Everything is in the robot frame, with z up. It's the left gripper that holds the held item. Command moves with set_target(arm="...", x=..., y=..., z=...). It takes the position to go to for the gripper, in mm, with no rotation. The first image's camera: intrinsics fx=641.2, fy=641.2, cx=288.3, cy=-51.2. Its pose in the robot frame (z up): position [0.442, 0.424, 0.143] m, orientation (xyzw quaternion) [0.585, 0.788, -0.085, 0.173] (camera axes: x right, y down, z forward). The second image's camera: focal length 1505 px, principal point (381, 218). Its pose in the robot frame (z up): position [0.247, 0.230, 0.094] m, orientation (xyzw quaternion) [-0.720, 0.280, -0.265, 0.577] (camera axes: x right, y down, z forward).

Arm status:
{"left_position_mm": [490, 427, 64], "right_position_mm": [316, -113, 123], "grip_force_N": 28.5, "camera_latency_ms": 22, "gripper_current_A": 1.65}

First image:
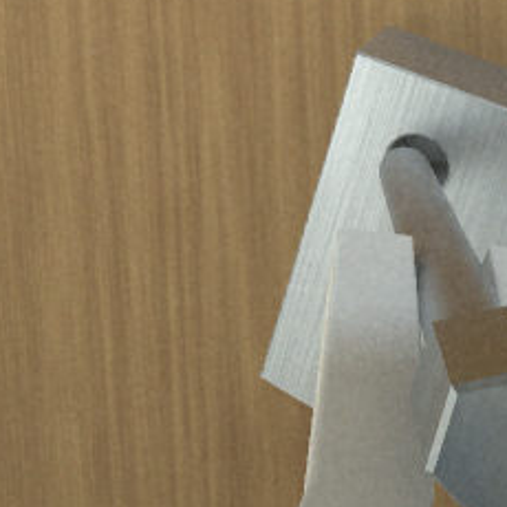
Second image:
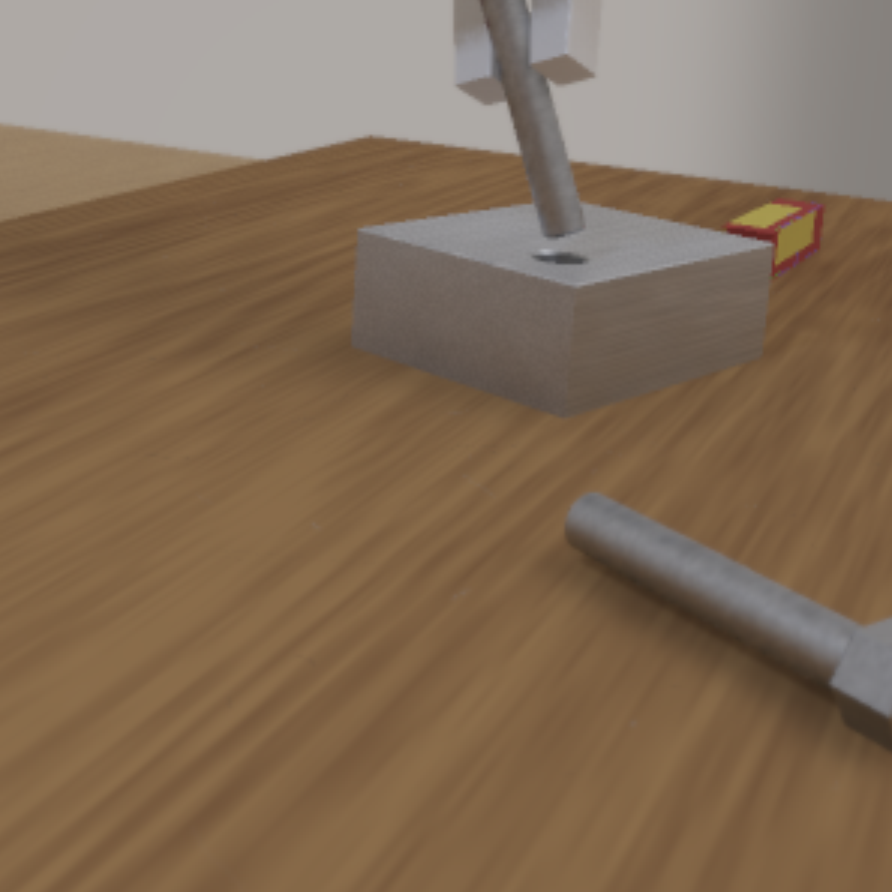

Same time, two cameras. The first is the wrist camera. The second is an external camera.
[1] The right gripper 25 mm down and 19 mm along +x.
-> set_target(arm="right", x=335, y=-113, z=98)

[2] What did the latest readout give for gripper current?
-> 1.65 A
